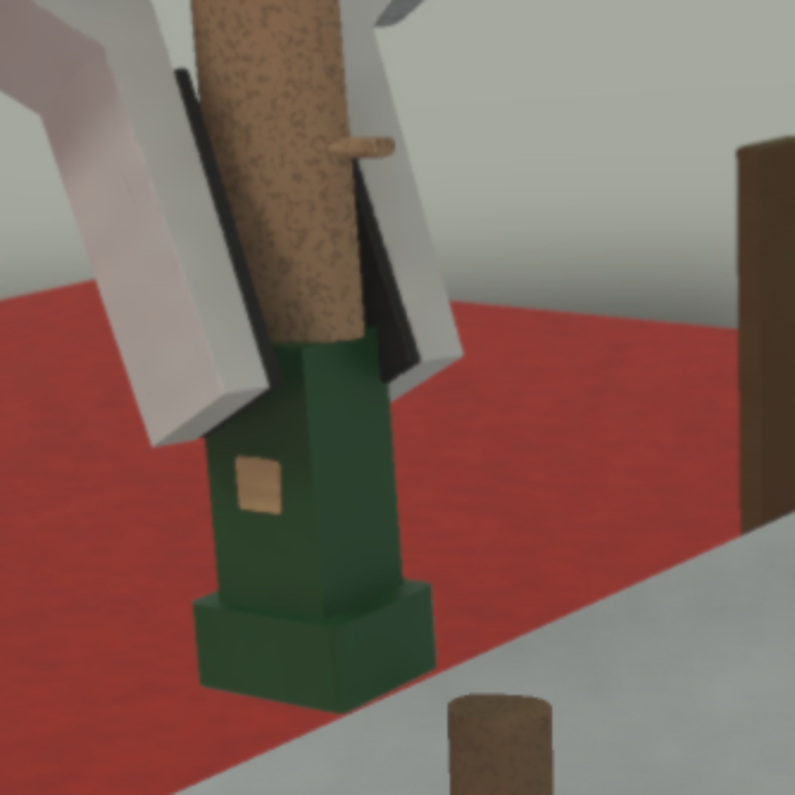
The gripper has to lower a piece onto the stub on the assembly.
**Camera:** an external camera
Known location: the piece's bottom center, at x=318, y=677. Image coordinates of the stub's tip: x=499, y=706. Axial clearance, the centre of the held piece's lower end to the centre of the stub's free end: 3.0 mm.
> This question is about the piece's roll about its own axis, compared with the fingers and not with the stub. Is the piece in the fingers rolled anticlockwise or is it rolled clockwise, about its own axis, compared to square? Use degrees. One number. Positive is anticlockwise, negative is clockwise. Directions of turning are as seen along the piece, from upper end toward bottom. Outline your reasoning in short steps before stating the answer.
Across its bottom, its midline runs from x=246, y=663 to x=394, y=691
Square in the fingers, that would run from x=267, y=656 to x=372, y=699
So it's rolled about 18° anticlockwise
Answer: +18
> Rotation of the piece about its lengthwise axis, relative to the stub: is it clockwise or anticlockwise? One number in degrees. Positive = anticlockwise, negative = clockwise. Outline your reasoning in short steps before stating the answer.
Across its bottom, its midline runs from x=246, y=663 to x=394, y=691
Matched to the stub, that would run from x=228, y=674 to x=409, y=680
So it's rolled about 21° clockwise
Answer: -21
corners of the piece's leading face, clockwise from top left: x=194, y=686, x=295, y=641, x=442, y=667, x=343, y=716
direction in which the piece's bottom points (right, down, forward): [0.08, 0.98, 0.18]
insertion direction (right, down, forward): [0.05, 0.98, 0.19]
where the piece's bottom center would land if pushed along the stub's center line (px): x=319, y=705
